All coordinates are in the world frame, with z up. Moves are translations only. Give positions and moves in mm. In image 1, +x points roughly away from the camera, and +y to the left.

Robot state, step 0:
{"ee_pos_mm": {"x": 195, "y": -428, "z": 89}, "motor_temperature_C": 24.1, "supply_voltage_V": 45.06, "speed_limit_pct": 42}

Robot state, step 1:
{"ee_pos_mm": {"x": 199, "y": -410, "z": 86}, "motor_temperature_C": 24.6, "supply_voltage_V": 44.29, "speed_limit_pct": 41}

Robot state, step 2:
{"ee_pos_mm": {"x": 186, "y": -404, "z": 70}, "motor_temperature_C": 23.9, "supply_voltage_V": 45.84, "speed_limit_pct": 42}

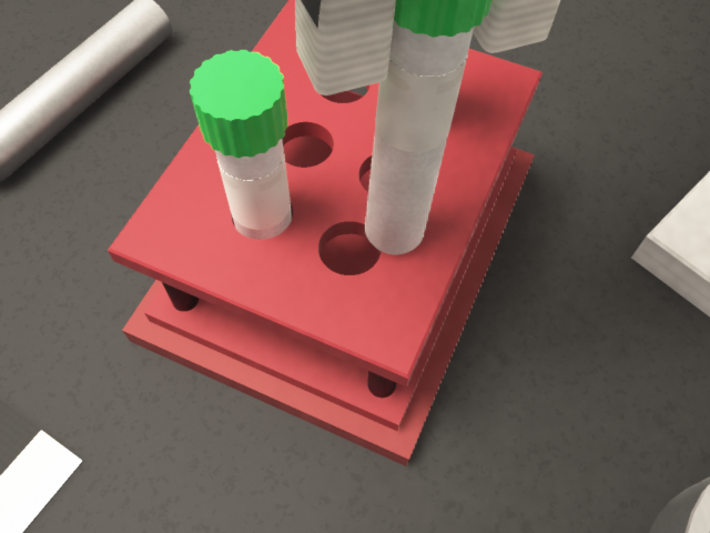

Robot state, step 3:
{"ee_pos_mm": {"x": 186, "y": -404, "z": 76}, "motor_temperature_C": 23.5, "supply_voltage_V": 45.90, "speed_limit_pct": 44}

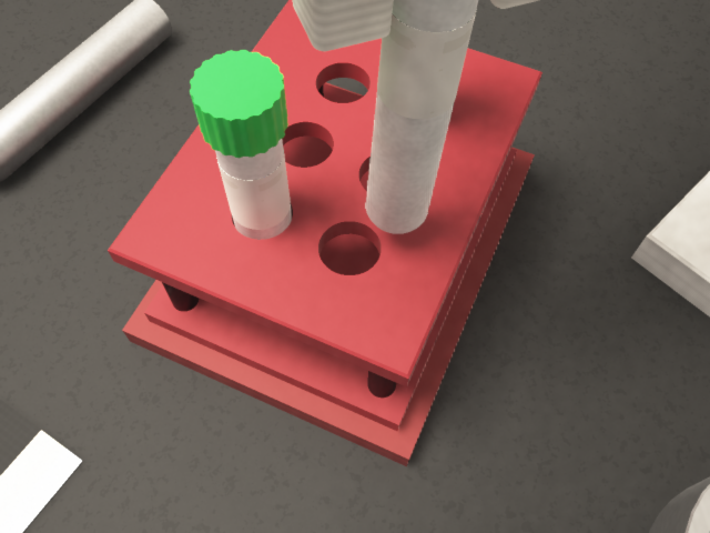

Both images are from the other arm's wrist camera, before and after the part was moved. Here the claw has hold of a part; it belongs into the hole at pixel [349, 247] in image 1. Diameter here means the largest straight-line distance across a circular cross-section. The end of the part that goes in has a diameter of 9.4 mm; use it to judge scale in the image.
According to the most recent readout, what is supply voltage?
45.90 V
